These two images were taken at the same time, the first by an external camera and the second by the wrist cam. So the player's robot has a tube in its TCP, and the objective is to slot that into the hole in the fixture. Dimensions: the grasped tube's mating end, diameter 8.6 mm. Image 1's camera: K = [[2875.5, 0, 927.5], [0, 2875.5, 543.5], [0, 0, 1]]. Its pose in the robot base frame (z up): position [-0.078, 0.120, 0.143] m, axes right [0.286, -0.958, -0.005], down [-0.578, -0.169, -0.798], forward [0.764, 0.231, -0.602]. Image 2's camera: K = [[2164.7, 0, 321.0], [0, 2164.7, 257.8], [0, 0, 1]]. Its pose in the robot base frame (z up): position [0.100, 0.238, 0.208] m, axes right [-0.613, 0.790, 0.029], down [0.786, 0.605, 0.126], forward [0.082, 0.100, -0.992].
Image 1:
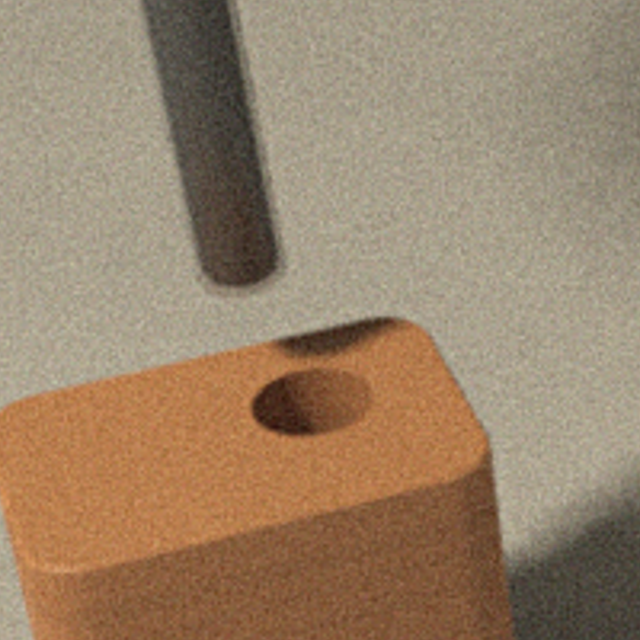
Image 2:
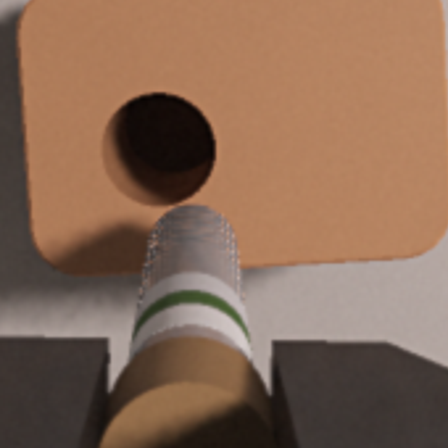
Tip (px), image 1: (243, 276)
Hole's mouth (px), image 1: (313, 401)
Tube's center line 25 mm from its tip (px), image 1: (192, 35)
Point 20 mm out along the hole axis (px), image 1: (283, 217)
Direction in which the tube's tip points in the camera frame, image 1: [0.04, 0.80, 0.59]
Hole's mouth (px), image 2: (158, 149)
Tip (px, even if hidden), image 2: (192, 246)
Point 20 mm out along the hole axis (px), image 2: (148, 166)
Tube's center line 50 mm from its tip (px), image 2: (190, 343)
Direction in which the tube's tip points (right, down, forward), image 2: [-0.06, -0.15, 0.99]
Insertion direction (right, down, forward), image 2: [-0.03, -0.13, 0.99]
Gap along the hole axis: 9.7 mm
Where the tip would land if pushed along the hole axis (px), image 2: (195, 235)
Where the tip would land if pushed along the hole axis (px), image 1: (257, 362)
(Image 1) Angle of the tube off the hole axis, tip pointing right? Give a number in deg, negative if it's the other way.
2
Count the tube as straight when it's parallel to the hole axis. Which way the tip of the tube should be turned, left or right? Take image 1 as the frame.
It should be turned to the left.
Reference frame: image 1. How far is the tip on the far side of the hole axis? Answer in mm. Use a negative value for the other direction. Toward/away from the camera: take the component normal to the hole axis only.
8.2
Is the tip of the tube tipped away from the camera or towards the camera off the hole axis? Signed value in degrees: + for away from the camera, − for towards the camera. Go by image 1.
-1
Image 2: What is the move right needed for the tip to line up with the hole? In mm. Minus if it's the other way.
-3.6
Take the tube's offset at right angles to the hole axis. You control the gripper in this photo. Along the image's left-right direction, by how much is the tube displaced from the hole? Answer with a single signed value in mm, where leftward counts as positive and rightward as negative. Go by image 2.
-3.6 mm
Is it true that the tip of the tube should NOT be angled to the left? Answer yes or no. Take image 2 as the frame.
yes
